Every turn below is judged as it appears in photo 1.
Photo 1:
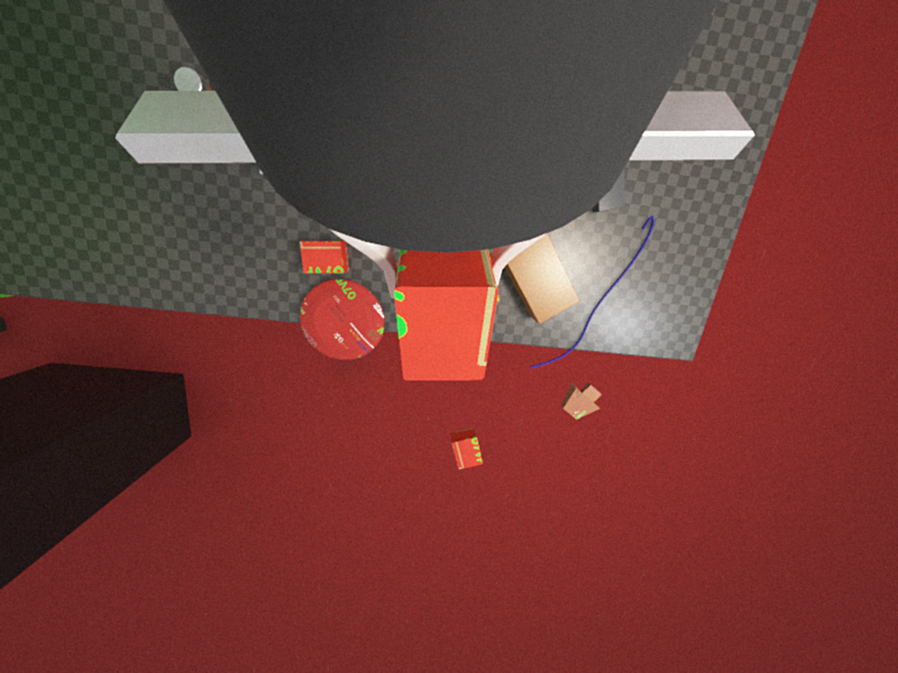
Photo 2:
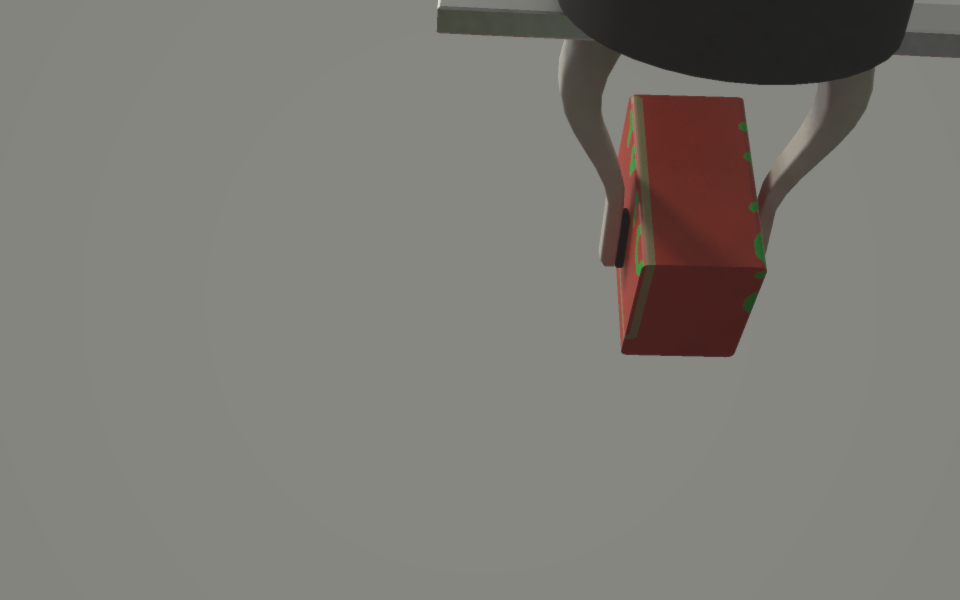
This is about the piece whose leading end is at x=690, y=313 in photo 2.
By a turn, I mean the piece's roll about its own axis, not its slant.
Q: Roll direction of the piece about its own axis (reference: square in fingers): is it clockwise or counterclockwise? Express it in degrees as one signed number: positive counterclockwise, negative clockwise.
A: -2

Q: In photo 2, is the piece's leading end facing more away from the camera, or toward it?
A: toward
